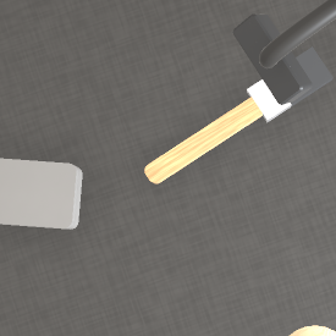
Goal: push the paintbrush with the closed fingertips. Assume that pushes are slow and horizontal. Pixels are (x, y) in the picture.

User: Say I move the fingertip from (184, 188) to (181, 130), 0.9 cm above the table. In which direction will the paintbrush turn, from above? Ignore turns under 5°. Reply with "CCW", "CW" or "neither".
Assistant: CW

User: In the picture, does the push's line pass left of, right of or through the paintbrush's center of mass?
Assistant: Left of it

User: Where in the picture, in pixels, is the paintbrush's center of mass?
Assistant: (248, 112)

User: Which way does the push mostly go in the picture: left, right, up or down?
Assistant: up
